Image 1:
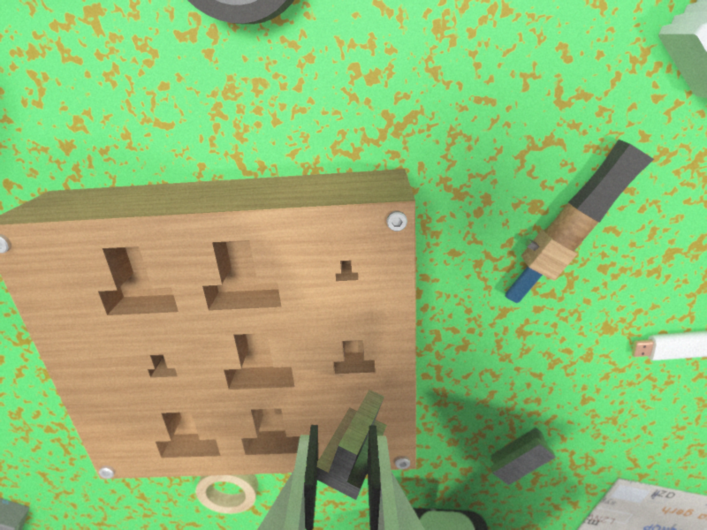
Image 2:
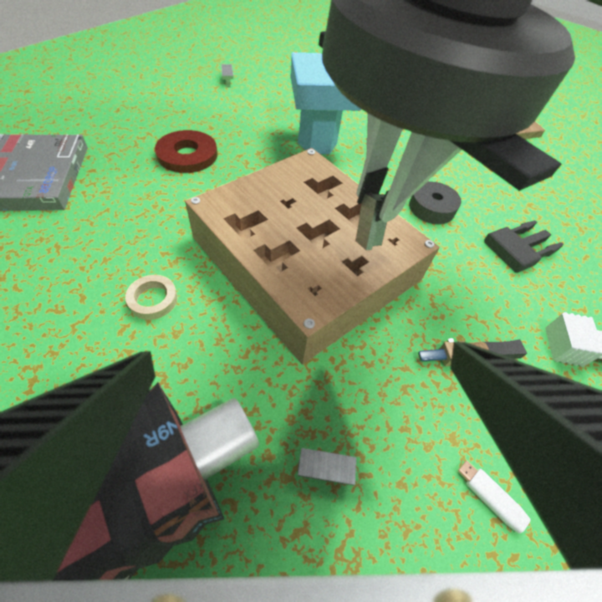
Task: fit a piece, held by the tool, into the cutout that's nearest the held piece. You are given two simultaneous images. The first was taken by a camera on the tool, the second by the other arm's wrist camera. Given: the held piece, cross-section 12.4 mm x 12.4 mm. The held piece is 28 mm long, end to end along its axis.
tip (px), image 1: (370, 409)
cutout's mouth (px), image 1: (353, 357)
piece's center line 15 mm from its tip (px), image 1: (355, 439)
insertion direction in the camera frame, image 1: [0.02, -0.46, 0.89]
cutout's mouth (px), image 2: (357, 263)
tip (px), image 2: (370, 244)
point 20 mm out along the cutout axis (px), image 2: (364, 240)
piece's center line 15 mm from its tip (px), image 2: (375, 219)
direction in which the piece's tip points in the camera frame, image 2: [-0.07, 0.82, 0.56]
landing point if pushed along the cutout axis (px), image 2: (361, 270)
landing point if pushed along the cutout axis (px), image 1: (369, 361)

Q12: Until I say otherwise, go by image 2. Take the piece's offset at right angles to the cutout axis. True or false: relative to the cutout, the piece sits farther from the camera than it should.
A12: False

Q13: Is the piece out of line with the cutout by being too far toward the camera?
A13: Yes

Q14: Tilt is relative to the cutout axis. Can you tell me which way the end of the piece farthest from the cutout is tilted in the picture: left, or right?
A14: Left

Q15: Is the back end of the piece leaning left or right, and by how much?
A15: Left, 6°

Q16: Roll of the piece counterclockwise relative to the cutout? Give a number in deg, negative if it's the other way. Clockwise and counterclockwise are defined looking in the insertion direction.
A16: -19

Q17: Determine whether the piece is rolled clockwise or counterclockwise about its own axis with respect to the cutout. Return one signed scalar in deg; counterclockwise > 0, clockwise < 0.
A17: -19

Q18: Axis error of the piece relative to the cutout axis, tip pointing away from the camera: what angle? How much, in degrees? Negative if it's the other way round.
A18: -20

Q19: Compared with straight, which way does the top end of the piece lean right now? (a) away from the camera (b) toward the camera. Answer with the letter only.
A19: a

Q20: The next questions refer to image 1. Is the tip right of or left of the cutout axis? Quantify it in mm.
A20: 5.4 mm right

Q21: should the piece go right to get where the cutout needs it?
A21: no

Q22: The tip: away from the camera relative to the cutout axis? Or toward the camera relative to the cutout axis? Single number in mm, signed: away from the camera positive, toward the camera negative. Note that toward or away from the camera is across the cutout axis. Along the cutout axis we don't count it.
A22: 1.5

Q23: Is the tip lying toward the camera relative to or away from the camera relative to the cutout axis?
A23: away
